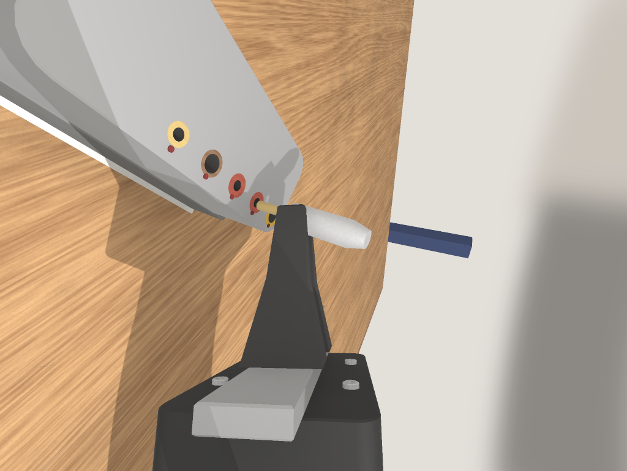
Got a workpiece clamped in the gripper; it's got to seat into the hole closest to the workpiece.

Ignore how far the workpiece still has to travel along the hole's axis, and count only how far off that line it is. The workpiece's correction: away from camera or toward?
Away from the camera.
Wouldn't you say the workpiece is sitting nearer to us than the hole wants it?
Yes
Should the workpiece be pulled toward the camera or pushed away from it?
pushed
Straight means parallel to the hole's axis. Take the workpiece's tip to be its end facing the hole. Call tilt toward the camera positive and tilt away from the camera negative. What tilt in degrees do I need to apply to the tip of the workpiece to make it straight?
+2°
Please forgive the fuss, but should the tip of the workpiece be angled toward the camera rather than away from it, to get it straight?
Yes
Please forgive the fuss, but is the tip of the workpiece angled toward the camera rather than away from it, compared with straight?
No
